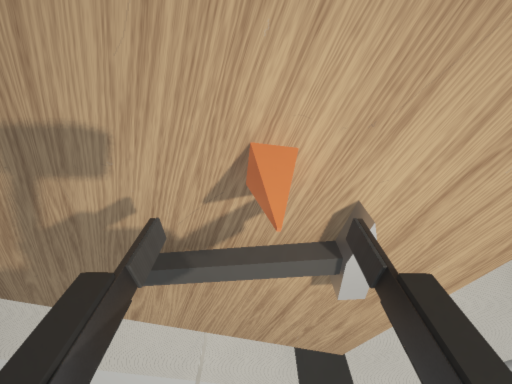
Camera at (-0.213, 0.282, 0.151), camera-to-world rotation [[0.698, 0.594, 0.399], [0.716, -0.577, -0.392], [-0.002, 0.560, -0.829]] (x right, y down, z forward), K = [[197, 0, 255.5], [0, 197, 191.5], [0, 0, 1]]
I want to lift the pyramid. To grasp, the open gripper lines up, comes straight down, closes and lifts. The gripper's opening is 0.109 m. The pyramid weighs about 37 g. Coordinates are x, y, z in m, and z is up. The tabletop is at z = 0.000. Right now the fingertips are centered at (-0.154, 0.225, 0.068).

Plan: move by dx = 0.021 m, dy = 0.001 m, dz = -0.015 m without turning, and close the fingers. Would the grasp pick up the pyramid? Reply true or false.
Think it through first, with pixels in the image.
Open fingertips: (199, 228) and (357, 228)
Their height above the table: 0.053 m
Way in: clear.
Between the pads: nothing. They close 0.005 m to the side of it.
Answer: false

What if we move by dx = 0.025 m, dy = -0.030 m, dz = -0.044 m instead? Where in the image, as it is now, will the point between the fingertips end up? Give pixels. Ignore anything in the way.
(251, 225)

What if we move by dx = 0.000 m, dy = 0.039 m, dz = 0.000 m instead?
(310, 189)

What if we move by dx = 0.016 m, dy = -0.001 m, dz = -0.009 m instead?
(272, 232)

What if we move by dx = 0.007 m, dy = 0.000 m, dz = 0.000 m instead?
(264, 234)
